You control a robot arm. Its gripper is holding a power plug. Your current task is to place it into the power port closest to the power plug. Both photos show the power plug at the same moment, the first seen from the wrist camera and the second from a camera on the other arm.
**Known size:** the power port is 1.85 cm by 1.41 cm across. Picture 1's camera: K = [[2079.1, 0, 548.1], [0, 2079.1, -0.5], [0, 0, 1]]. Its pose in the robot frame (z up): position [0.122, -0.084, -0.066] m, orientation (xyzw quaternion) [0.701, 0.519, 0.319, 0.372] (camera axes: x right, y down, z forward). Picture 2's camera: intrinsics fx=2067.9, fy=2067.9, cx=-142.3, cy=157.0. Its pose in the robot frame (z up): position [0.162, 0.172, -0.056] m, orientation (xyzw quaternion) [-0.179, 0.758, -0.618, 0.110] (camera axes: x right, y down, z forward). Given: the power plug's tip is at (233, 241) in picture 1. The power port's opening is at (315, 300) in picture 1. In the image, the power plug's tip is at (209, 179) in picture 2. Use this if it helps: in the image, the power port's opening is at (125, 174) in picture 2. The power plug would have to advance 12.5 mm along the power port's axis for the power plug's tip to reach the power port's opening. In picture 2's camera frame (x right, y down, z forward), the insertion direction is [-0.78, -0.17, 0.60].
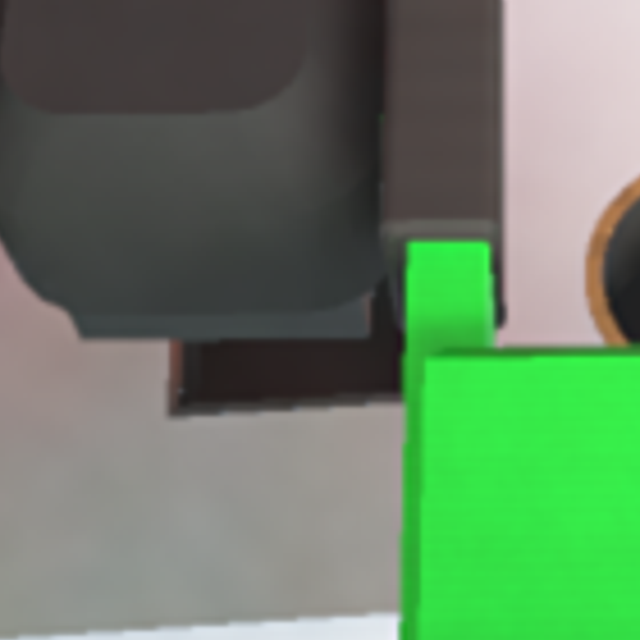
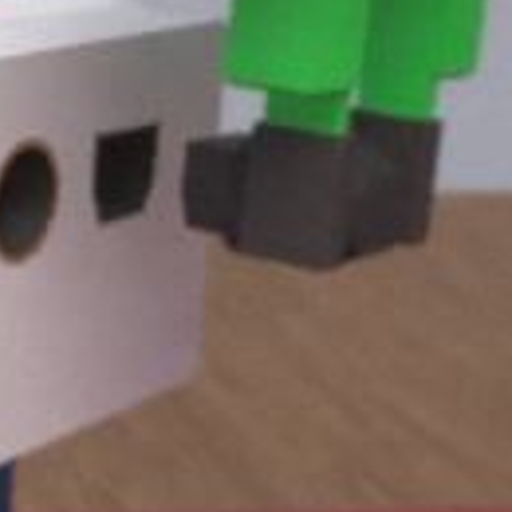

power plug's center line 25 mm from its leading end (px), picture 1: (167, 44)
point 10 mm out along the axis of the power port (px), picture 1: (299, 239)
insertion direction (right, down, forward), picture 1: [0.01, 0.52, 0.85]
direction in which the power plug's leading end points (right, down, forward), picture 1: [0.01, 0.52, 0.85]
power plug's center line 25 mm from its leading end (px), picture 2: (362, 210)
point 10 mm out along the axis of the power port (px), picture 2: (182, 186)
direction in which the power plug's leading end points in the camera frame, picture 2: [-0.78, -0.17, 0.60]
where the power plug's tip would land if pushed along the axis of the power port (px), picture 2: (138, 164)
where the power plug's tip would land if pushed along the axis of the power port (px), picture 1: (259, 317)
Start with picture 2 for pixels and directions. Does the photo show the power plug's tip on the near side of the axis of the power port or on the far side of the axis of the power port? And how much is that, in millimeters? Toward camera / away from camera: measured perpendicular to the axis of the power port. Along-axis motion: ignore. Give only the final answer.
far side, 3.5 mm
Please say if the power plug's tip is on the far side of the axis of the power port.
yes
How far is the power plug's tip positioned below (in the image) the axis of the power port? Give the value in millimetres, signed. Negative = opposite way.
-1.9
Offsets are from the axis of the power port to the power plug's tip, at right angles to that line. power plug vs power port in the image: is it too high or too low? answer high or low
high
